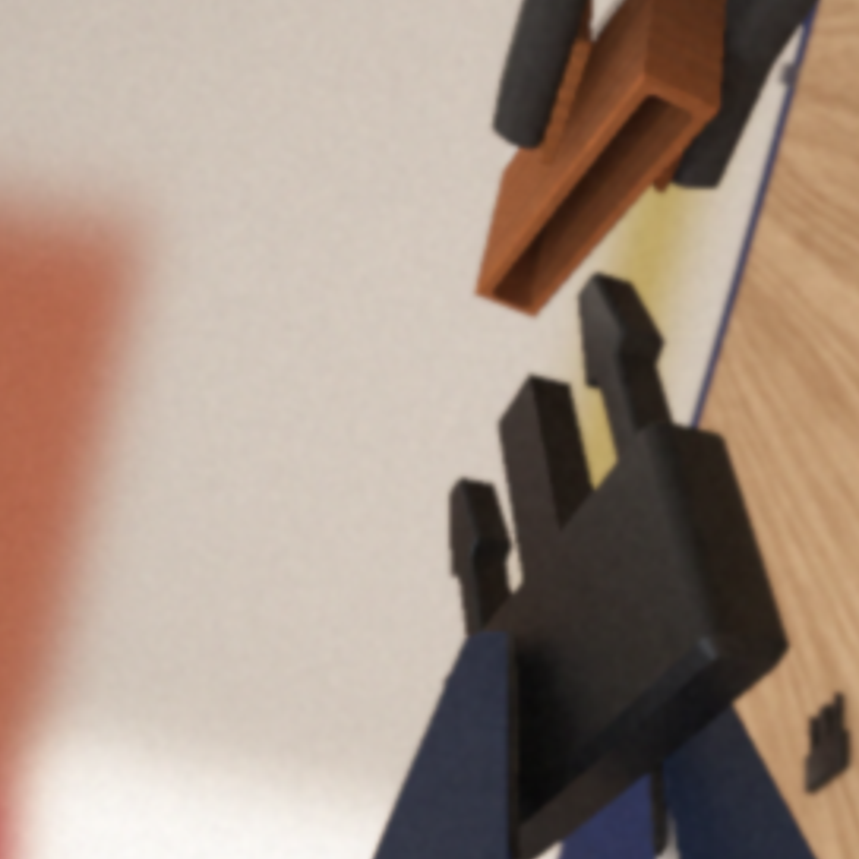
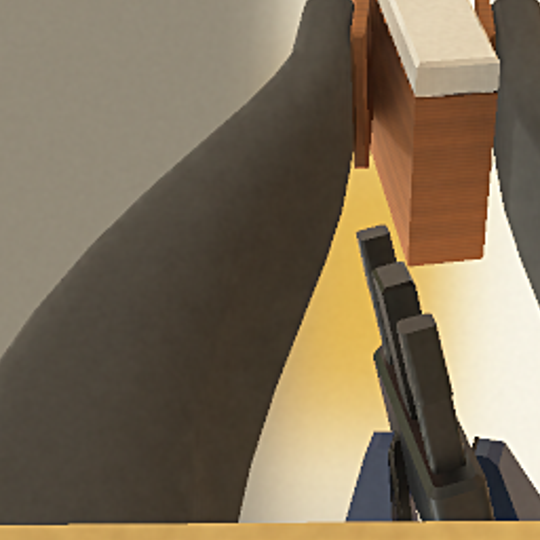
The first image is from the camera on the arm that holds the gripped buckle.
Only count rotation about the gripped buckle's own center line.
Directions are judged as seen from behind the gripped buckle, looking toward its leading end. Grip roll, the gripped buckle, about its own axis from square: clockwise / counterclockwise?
Clockwise
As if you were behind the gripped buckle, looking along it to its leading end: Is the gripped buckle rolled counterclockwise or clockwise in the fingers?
Clockwise
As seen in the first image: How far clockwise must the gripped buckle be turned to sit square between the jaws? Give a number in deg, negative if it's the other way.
-26
